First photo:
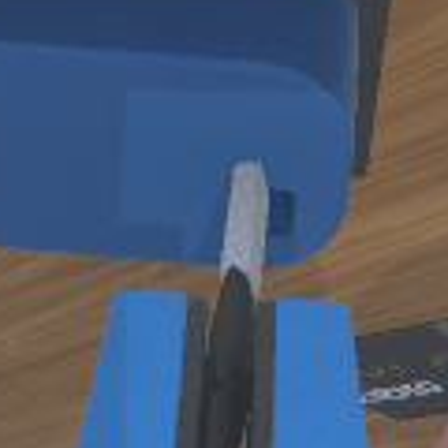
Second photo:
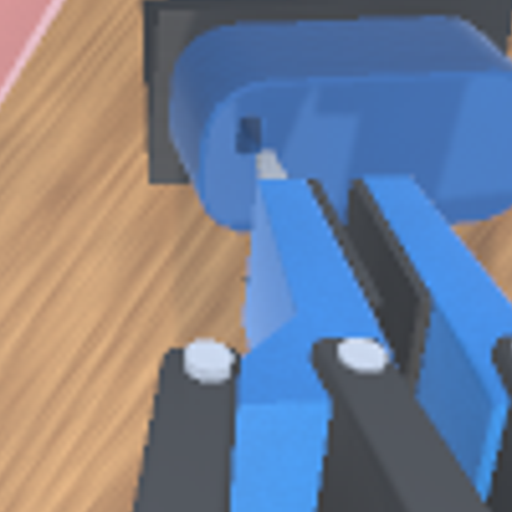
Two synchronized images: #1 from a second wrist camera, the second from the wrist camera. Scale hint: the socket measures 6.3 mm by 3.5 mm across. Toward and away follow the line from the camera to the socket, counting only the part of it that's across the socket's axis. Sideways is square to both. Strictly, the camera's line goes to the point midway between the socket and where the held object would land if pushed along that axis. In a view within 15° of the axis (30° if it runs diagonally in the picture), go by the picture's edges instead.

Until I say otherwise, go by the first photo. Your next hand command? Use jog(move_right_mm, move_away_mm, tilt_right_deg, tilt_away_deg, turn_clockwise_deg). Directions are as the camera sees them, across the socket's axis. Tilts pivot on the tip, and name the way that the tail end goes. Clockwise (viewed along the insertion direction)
jog(2.8, 4.8, 0, -1, 14)
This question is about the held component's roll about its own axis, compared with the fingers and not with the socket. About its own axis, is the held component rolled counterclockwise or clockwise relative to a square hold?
counterclockwise
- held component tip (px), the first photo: (252, 182)
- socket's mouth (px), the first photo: (275, 213)
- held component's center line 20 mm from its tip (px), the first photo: (234, 325)
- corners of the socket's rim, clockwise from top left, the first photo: (260, 189), (294, 192), (290, 237), (257, 234)
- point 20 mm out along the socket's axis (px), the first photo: (261, 354)
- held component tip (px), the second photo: (265, 166)
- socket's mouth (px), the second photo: (249, 135)
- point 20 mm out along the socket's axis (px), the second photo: (290, 207)
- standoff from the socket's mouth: 1.1 mm
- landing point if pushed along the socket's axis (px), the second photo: (263, 162)
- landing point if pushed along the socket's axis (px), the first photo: (252, 175)
